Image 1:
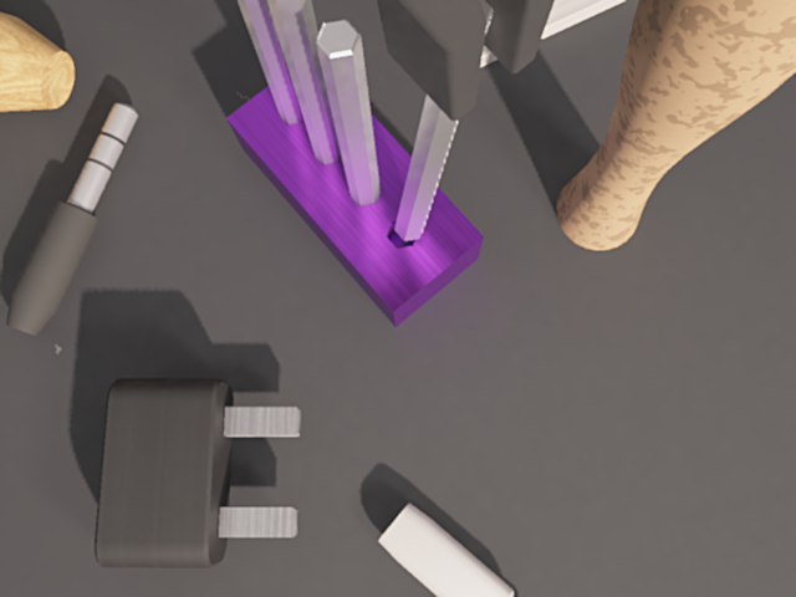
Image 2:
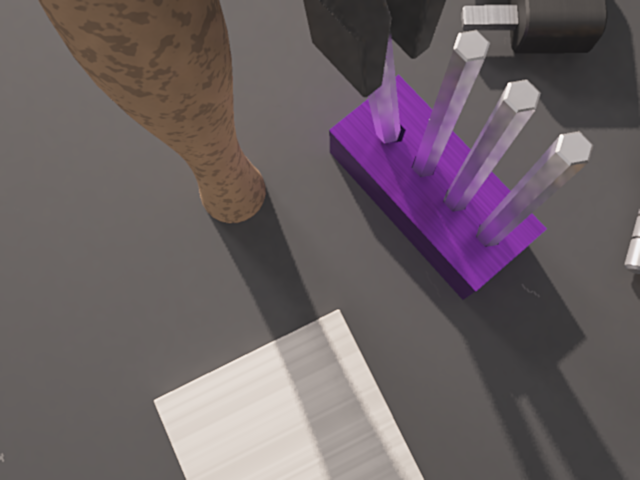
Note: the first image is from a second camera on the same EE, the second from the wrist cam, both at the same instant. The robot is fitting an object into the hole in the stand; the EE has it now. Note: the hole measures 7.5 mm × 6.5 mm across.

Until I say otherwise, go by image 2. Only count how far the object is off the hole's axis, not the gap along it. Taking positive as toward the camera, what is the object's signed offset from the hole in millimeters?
+1.1 mm
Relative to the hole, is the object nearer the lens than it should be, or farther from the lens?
Nearer
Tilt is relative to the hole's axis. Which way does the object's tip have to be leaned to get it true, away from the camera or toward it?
Toward
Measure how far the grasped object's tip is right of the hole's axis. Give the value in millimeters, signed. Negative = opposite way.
-1.3
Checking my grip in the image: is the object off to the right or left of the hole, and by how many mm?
Left, 1.3 mm
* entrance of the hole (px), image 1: (402, 233)
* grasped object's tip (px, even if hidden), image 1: (409, 228)
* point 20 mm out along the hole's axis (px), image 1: (400, 204)
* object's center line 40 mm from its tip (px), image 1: (434, 137)
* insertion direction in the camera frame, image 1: [0.02, 0.23, 0.97]
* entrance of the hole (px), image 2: (393, 132)
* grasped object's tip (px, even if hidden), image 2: (388, 132)
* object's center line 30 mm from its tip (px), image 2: (382, 98)
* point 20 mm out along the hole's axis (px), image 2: (399, 102)
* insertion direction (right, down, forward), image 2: [0.02, 0.23, 0.97]
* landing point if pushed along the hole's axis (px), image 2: (387, 134)
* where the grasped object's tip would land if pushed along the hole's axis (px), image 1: (409, 230)
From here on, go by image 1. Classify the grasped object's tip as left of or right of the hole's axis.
right
